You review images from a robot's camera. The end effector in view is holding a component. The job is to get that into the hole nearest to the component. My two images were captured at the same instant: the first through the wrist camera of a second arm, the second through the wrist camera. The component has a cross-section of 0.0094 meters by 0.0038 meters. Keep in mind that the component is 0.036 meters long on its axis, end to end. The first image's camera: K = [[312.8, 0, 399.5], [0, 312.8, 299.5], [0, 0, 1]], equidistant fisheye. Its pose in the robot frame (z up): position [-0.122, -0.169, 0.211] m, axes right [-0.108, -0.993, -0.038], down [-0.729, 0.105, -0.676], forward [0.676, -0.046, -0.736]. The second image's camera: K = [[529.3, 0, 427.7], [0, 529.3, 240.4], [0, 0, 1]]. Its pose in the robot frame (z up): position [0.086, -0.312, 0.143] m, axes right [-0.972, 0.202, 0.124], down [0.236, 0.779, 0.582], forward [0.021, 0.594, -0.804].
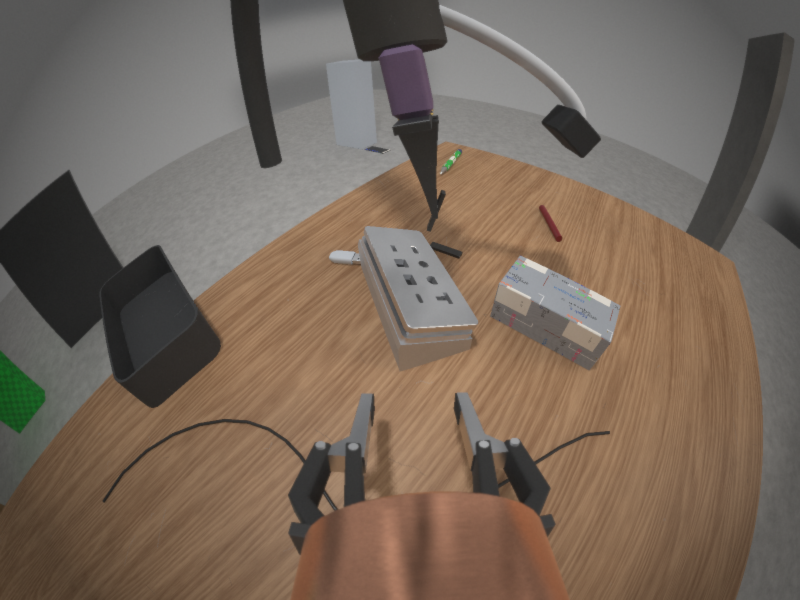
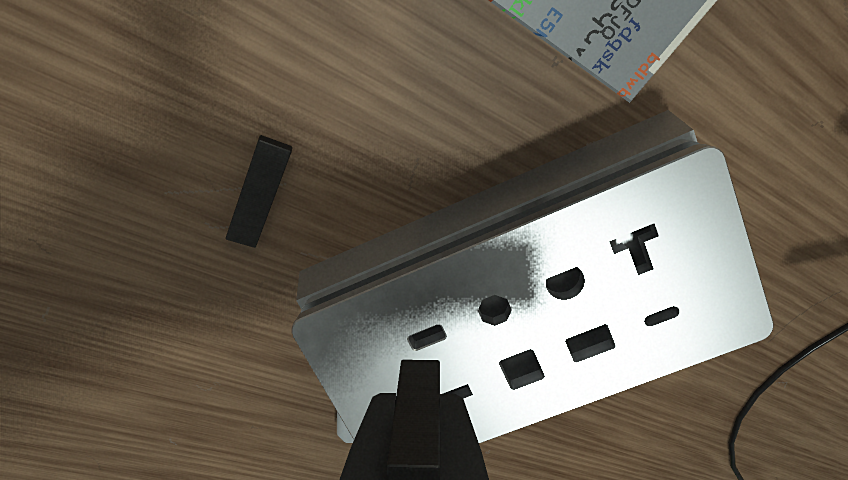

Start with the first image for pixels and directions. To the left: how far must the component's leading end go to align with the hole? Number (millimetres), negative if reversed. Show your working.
Leading end at x=428, y=229, hole at x=414, y=249
Gap along the axis ≈ 23.4 mm
Pushed straight in, it lands at x=420, y=250
Its miss has a component of 5.1 px to the right
Scale that way ≈ 1.12 px/mm
Offset = 5.1 / 1.12 = 4.6 mm
=> 4.6
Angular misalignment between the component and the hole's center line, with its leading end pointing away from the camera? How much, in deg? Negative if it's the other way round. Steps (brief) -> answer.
If it were straight, the component would be seen about 65° from end-on
It's seen about 65° from end-on
Its tail end leans 65 - 65 = 0°
=> 0
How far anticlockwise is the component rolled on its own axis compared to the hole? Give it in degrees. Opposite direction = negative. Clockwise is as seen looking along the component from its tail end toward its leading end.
-25
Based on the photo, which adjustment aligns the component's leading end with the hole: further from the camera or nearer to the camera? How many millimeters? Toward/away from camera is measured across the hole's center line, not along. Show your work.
The first image: leading end at x=428, y=229, hole at x=414, y=249
The second image: leading end at x=420, y=366, hole at x=426, y=337
Let g be the gap along the axis, d the offset away from the first image's camera, and s the offset to the right in the first image
s ≈ 4.6 mm
In the first image it looks 21.2 mm out along the axis: 0.87 g + 0.49 d = 21.2
In the second image it looks -1.2 mm across the axis (right is positive): -1.0 d + 0.1 s = -1.2
Solving: g = 23.4 mm, d = 1.7 mm
=> 1.7 mm nearer
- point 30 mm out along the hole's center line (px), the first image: x=426, y=221
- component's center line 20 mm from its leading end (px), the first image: x=436, y=209
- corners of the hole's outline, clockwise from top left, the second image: x=407, y=337, x=439, y=324, x=446, y=337, x=414, y=350
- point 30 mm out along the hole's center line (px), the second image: x=424, y=399
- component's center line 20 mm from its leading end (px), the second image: x=417, y=417
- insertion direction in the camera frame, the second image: [0.02, -0.30, 0.95]
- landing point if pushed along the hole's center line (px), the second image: x=423, y=322
